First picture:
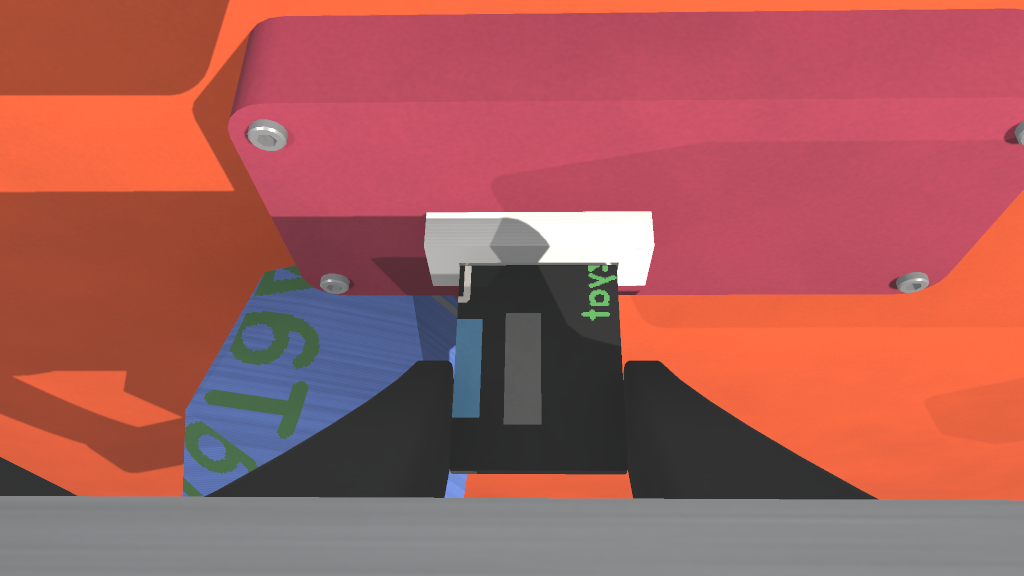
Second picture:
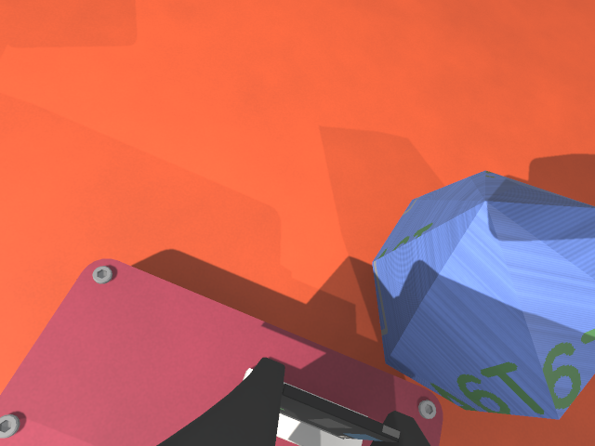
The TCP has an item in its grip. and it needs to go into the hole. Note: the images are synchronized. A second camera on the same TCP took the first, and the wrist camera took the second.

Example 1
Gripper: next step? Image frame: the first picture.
It's lined up and straight, so push it straight in.
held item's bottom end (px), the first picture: [538, 267]
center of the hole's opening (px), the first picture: [538, 266]
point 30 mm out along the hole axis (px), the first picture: [539, 456]
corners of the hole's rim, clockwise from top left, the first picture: [458, 262], [618, 262], [617, 270], [460, 271]
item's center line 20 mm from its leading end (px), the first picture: [538, 389]
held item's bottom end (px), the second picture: [302, 416]
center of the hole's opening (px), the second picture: [301, 416]
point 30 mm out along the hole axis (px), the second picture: [338, 413]
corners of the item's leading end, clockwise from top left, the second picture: [260, 394], [346, 429], [344, 438], [257, 402]
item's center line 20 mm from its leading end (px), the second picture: [324, 414]
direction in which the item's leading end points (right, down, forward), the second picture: [-0.22, 0.43, 0.88]
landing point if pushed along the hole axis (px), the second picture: [302, 416]
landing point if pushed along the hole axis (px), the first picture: [538, 267]
